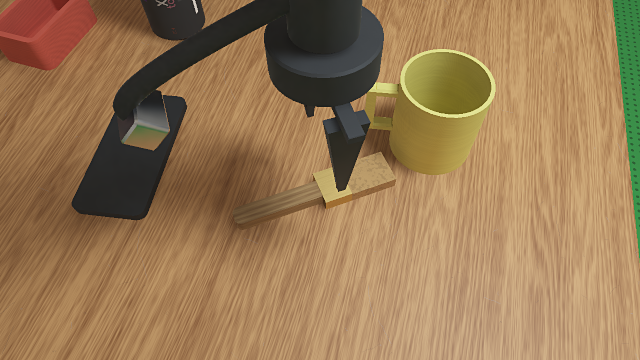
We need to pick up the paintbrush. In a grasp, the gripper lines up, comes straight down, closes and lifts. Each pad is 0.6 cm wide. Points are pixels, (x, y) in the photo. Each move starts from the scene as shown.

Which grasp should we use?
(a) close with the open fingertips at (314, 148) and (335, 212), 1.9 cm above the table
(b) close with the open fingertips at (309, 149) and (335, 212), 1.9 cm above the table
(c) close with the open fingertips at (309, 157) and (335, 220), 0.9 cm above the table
(c)
